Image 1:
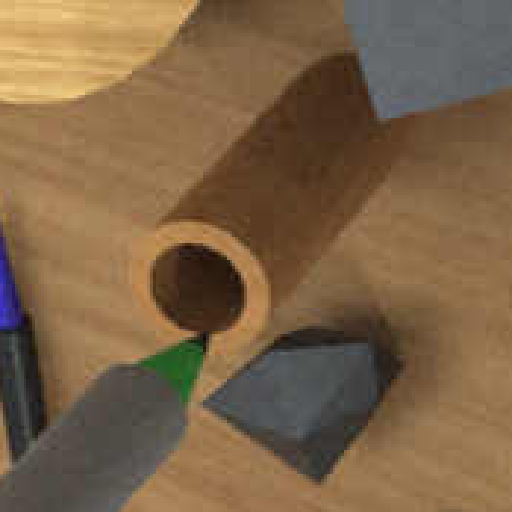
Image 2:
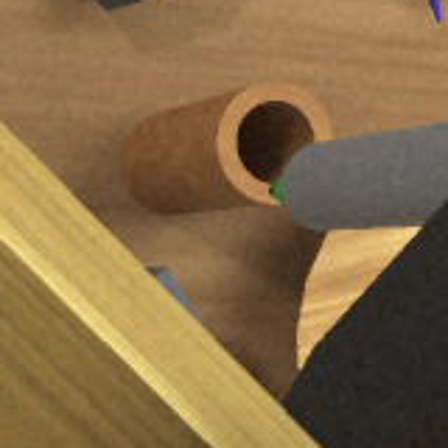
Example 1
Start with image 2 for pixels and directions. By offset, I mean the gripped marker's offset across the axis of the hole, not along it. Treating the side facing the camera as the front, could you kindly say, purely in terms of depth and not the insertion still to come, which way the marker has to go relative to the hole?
Toward the back
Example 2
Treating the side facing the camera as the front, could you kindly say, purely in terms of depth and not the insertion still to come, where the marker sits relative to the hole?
In front of it
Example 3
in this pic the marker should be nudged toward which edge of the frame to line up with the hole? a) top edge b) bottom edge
a
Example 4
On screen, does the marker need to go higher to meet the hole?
Yes
